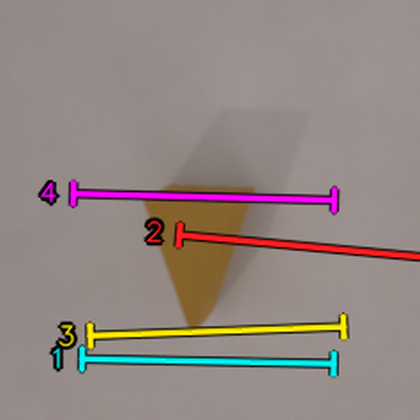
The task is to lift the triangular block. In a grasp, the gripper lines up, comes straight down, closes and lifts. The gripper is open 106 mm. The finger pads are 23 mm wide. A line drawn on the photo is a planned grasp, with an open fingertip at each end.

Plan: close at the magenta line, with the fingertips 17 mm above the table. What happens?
It's held firmly, and lifts cleanly.
